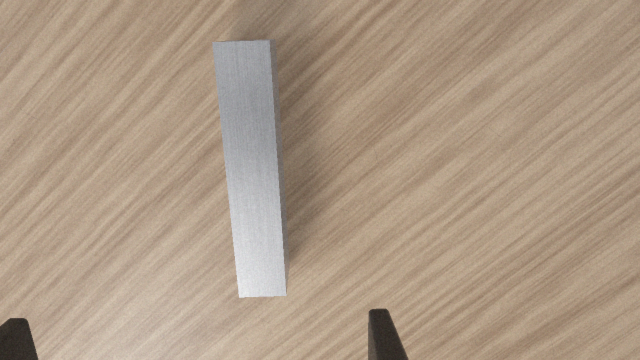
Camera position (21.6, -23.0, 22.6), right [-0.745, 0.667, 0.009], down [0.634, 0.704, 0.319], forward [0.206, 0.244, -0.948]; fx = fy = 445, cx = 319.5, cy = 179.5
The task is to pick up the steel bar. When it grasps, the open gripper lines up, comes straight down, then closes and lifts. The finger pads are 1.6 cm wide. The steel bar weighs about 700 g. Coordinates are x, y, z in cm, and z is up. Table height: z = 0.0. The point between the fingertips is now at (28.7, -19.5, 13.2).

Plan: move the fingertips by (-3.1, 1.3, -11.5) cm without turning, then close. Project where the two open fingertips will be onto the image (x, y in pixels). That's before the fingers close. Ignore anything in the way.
(236, 168) and (407, 163)

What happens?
A finger hits the steel bar on the way in.
